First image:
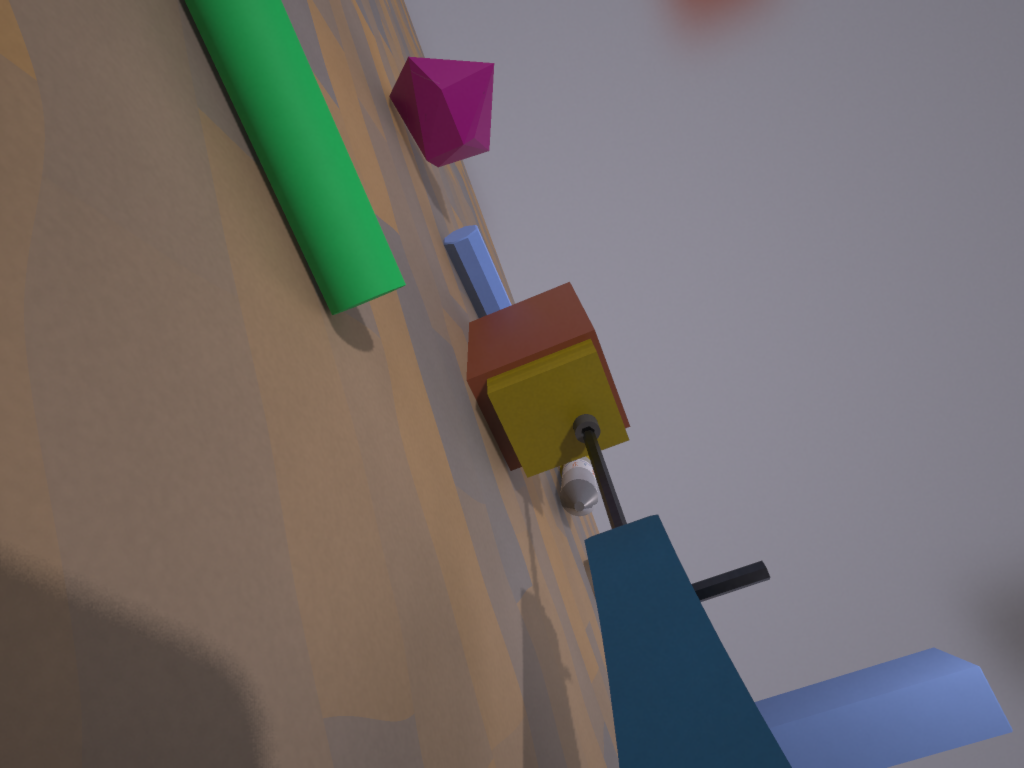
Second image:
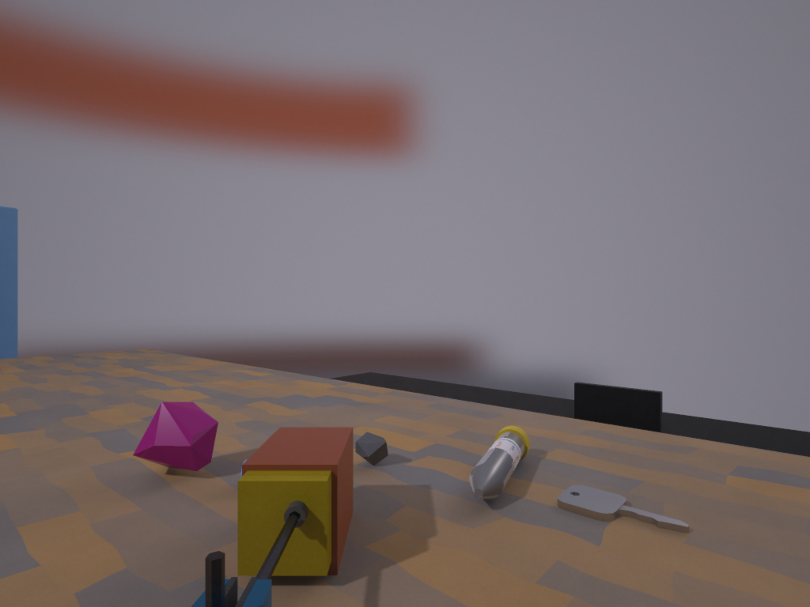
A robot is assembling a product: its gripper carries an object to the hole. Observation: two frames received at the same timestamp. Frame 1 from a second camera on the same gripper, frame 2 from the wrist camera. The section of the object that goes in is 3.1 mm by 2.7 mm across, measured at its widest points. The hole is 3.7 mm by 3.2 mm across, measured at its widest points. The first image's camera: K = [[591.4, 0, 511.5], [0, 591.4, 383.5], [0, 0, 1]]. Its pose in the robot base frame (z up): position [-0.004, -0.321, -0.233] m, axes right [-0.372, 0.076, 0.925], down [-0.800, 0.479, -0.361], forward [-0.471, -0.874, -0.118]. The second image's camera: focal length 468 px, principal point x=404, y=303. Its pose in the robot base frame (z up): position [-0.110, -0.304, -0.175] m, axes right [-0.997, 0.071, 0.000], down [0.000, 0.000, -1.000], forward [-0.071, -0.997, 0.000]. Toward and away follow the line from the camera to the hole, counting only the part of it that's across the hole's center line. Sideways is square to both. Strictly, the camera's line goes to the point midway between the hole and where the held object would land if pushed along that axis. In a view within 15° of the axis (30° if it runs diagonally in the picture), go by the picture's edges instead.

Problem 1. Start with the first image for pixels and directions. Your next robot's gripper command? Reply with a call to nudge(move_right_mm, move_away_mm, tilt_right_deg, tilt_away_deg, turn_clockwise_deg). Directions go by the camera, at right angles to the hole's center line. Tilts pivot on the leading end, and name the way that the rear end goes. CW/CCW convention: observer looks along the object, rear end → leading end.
nudge(-0.1, 0.1, 0, 0, 0)
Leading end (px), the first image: x=588, y=434
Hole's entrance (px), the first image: x=587, y=432
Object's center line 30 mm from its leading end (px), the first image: x=614, y=511
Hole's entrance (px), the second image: x=294, y=517
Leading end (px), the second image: x=293, y=519
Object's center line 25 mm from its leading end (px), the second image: x=267, y=568
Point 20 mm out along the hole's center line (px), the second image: x=275, y=554
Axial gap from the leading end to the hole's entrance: 0.1 cm
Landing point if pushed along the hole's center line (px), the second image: x=294, y=516
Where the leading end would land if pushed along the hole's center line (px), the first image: x=587, y=432

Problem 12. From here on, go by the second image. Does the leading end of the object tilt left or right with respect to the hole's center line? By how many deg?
0°
